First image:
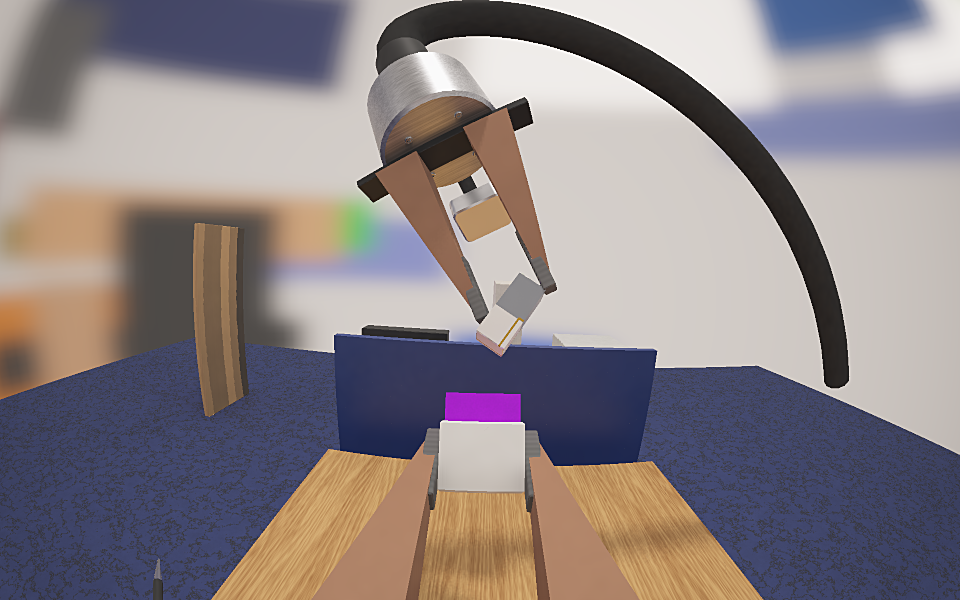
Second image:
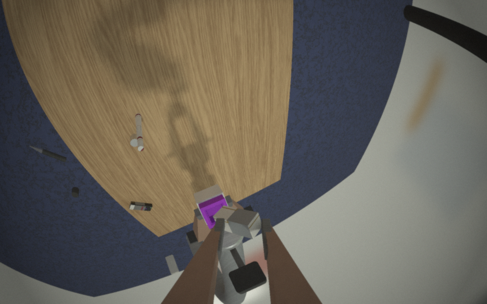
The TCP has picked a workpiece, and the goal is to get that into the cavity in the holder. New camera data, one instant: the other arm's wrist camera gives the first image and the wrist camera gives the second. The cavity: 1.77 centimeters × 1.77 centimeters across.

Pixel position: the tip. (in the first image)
(488, 344)
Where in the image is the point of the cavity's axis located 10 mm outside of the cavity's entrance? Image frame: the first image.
(483, 375)
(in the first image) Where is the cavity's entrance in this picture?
(483, 399)
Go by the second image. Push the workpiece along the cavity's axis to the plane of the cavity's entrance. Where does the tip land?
(214, 203)
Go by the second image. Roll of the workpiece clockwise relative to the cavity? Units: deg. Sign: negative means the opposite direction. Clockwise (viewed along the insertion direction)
-2
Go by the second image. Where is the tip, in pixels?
(221, 217)
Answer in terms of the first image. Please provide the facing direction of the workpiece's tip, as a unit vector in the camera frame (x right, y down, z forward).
[-0.58, 0.75, -0.31]
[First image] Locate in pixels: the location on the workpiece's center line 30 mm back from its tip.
(524, 295)
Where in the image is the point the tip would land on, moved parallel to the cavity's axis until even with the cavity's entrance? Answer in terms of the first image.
(487, 403)
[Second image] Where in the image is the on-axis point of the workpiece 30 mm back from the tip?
(249, 224)
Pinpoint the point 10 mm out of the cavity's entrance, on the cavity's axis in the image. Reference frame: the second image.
(219, 219)
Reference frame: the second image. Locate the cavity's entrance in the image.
(216, 214)
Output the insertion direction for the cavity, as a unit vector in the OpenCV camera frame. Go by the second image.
[-0.35, -0.20, 0.91]
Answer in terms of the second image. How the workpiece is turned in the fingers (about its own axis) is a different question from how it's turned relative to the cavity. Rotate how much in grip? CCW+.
-29°
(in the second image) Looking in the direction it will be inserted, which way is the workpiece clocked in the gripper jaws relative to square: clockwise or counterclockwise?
Counterclockwise
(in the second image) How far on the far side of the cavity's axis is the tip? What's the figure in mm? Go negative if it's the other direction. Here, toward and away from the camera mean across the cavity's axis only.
-13.7
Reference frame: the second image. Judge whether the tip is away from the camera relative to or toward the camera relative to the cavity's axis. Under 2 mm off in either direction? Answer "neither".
toward
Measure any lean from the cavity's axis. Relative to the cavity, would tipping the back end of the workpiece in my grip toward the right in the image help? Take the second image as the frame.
No
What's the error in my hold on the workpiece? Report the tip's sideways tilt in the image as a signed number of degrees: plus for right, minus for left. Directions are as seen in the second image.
-34°
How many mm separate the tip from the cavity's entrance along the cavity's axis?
27.8 mm
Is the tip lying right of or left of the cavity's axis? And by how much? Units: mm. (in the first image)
right, 2.0 mm
